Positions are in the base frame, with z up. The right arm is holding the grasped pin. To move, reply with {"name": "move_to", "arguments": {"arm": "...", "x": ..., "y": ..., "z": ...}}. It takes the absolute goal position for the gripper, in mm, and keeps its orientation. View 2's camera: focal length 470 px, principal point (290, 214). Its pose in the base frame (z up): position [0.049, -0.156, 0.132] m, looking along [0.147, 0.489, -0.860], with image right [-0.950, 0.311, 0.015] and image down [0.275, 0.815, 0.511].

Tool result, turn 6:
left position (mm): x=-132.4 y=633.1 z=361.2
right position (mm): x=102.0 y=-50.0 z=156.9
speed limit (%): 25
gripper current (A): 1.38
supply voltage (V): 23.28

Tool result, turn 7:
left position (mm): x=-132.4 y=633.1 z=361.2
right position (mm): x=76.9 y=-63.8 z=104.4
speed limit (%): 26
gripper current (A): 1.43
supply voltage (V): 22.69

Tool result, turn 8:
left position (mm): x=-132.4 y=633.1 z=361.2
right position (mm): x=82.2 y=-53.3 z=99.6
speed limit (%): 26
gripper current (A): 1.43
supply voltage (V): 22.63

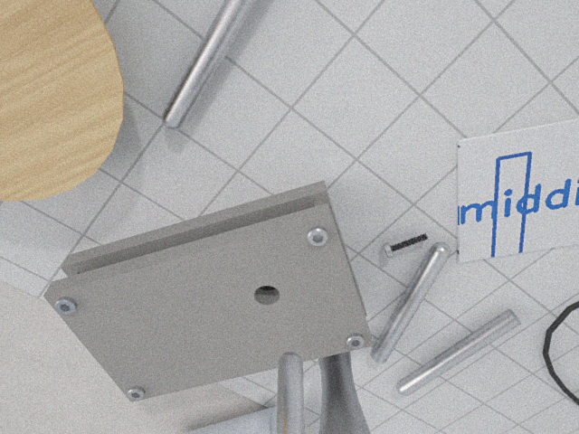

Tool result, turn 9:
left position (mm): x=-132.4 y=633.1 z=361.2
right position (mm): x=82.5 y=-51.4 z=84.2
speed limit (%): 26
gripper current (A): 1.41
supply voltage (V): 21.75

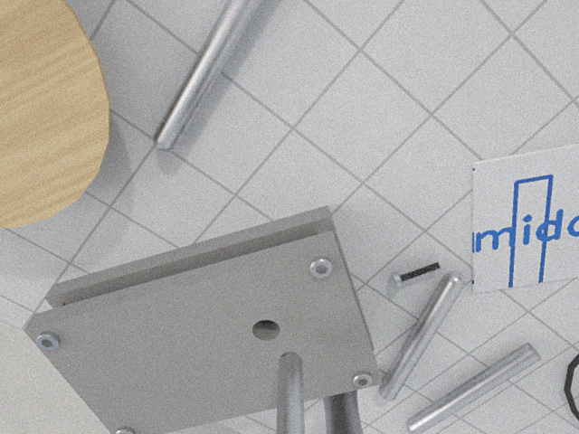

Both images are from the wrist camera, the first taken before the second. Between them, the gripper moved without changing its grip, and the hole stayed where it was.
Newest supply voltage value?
21.75 V
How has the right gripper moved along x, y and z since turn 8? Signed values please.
x=0.3 y=1.9 z=-15.4
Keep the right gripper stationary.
{"name": "move_to", "arguments": {"arm": "right", "x": 82.5, "y": -51.4, "z": 84.2}}
